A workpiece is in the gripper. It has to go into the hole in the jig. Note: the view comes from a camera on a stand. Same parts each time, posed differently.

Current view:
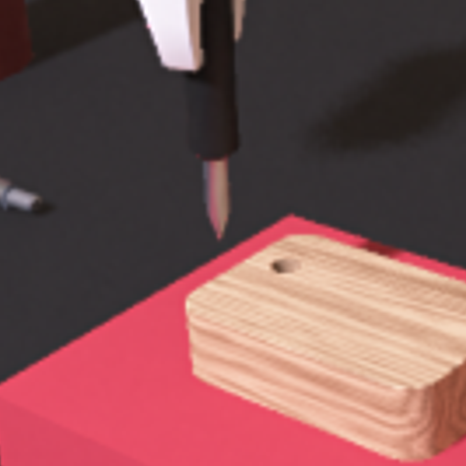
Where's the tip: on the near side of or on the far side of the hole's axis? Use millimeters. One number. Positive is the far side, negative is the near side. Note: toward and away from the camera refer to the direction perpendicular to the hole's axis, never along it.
+8

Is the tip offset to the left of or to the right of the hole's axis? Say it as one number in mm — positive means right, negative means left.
-14
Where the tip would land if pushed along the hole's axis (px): [221, 254]
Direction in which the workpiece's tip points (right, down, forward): [0.02, 0.87, 0.49]

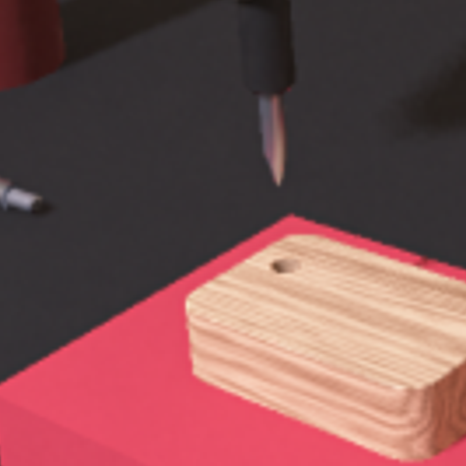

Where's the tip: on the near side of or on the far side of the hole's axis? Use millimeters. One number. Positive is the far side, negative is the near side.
0

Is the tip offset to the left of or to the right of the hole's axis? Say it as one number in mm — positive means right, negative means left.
0
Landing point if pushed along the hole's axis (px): [285, 265]
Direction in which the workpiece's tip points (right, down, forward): [0.06, 0.91, 0.41]

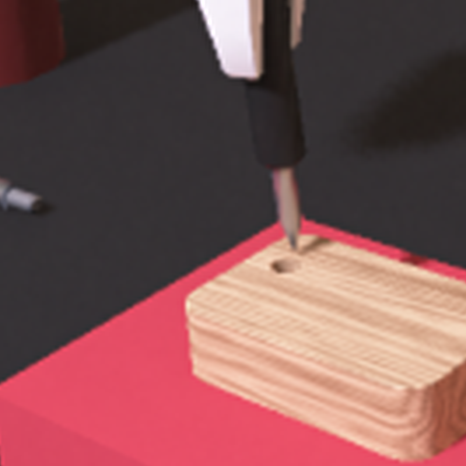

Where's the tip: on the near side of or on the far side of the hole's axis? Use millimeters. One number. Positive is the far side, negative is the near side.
+5

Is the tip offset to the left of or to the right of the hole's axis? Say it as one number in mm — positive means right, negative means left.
+2
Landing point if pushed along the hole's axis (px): [295, 255]
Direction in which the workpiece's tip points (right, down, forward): [0.12, 0.90, 0.43]

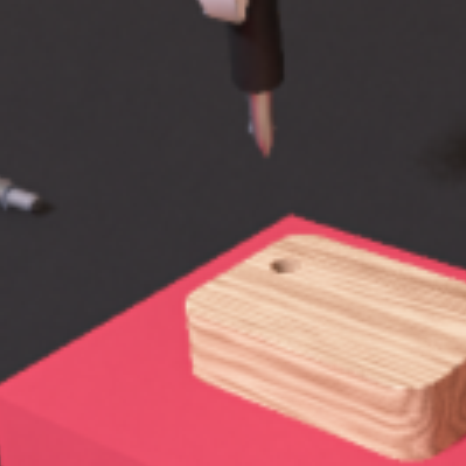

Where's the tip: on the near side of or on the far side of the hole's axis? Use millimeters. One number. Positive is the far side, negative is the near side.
+6

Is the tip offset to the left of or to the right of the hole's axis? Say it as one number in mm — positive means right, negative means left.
-2
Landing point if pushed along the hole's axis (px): [275, 255]
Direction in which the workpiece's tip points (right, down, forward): [0.04, 0.70, 0.71]

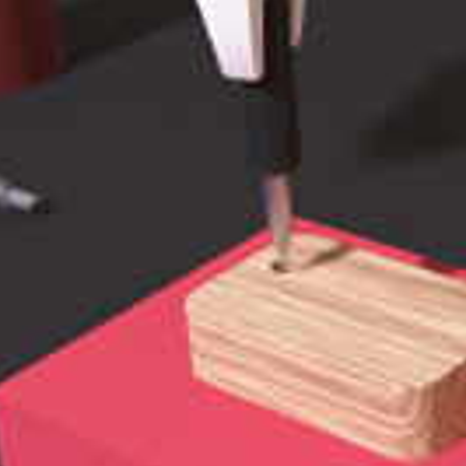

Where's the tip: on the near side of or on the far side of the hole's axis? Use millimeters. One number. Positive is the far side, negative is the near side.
-5

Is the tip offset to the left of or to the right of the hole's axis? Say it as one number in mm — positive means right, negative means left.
0
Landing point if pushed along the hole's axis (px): [285, 277]
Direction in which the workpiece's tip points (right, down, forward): [0.06, 0.91, 0.41]

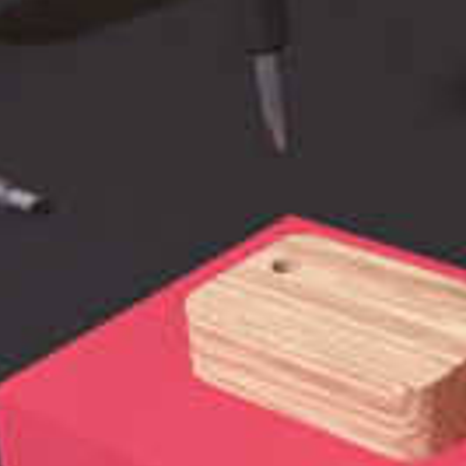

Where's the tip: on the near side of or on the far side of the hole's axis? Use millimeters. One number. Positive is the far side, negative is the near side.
+1

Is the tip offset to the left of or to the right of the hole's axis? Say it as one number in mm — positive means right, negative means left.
+1
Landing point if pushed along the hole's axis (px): [291, 263]
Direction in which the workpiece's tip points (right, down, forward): [0.14, 0.94, 0.30]
